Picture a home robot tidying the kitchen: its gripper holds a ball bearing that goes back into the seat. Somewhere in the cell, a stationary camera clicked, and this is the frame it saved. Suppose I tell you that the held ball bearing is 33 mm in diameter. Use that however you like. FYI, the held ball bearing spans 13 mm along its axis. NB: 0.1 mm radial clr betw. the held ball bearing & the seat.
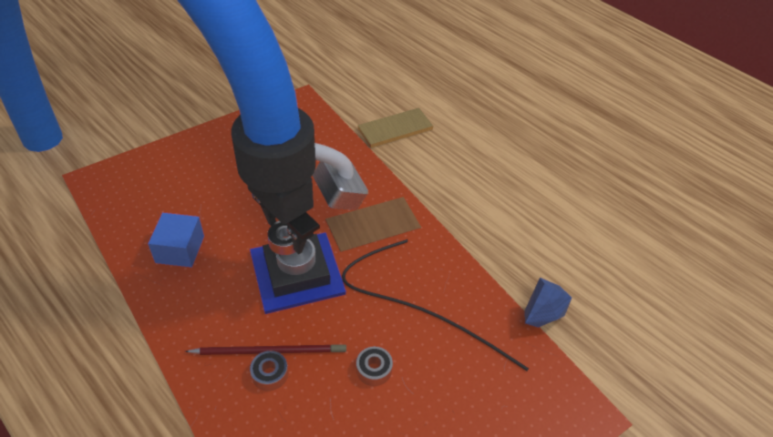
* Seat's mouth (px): [295, 250]
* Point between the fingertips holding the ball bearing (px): [285, 238]
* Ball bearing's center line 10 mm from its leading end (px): [285, 234]
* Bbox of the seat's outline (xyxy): [278, 237, 312, 263]
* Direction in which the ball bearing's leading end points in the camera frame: [-0.05, 0.66, 0.75]
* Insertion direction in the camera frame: [-0.05, 0.66, 0.75]
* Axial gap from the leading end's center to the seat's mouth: 12.3 mm
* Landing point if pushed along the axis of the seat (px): [287, 249]
